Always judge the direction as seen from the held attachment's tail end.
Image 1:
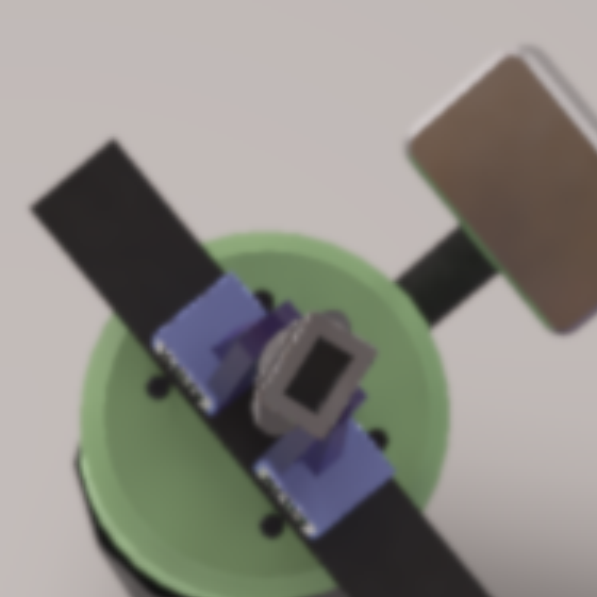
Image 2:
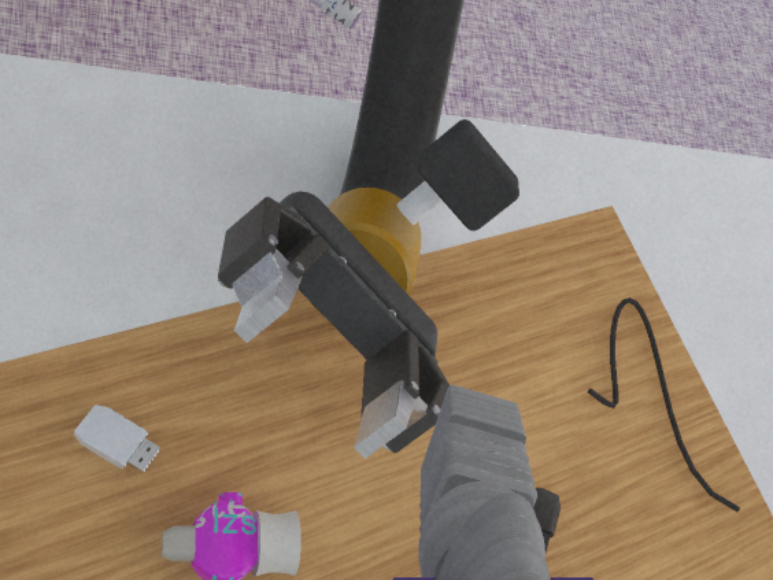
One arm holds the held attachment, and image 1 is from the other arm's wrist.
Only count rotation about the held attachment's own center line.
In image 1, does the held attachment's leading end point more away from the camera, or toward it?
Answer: Toward
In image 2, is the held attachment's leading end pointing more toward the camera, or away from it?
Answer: Away
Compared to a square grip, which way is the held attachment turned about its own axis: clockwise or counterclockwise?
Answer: Clockwise
